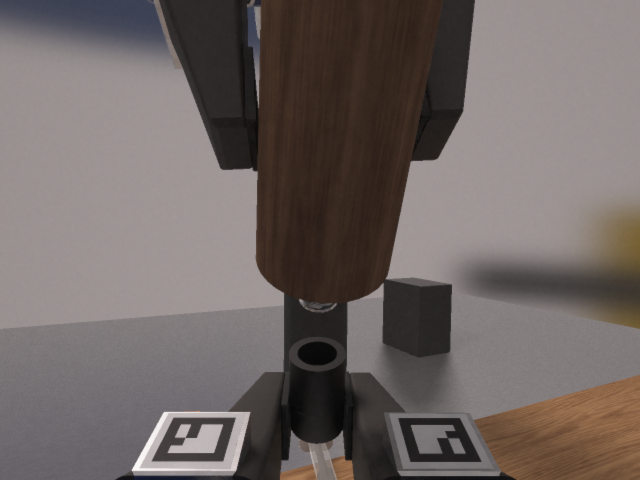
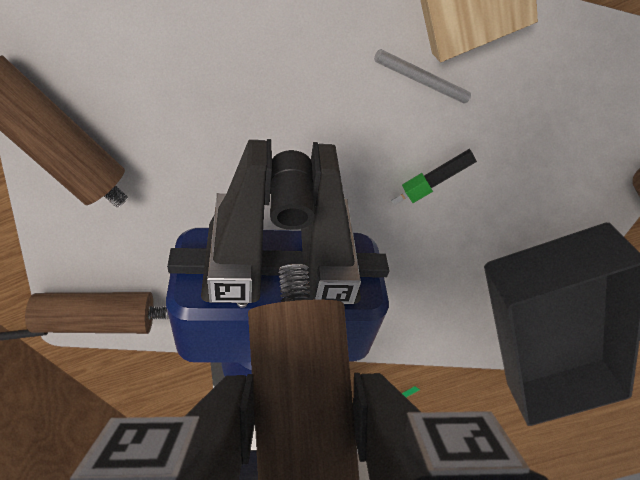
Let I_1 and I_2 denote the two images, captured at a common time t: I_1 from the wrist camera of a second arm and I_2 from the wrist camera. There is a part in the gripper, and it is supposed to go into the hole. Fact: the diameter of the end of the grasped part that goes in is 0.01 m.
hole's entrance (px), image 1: (317, 353)
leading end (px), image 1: (318, 299)
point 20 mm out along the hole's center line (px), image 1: (317, 286)
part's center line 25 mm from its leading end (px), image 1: (327, 215)
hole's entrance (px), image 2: (292, 217)
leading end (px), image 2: (293, 267)
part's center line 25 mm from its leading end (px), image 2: (299, 344)
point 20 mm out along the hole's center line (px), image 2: (293, 268)
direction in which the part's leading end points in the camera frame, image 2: [-0.09, -0.95, 0.29]
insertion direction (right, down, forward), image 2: [-0.05, -0.85, 0.53]
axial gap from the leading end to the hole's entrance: 18.0 mm
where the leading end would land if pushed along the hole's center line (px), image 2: (292, 222)
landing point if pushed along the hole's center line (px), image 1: (317, 359)
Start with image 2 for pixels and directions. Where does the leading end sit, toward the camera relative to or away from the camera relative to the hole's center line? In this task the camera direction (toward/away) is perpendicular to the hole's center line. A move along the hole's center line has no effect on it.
away
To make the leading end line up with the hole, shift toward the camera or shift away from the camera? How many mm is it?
2.8 mm toward
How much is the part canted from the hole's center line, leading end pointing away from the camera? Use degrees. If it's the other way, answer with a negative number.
-15
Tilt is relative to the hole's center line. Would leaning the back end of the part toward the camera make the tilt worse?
No
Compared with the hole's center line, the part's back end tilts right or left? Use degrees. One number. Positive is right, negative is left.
+3
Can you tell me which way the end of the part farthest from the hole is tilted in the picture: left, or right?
Right
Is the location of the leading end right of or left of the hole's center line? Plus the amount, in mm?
0.1 mm left
